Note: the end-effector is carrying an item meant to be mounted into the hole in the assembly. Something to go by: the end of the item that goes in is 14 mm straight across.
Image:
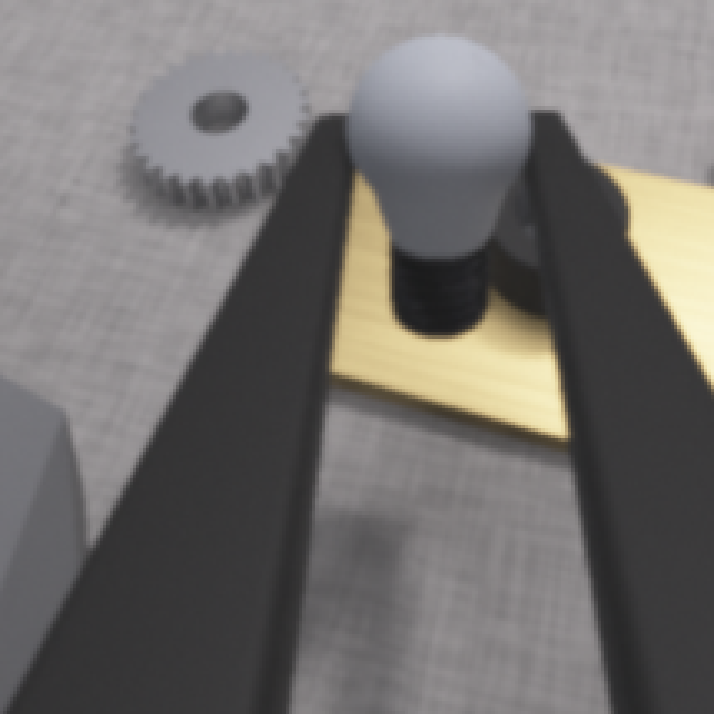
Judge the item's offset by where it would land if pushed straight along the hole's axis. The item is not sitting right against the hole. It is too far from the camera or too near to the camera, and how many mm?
Too near to the camera, by 32 mm.
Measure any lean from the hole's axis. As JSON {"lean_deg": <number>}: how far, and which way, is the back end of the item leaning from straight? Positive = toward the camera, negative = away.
{"lean_deg": -19}
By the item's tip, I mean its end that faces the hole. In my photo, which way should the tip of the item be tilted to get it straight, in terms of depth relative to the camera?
Away from the camera
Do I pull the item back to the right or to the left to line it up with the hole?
right
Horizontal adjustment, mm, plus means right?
17 mm
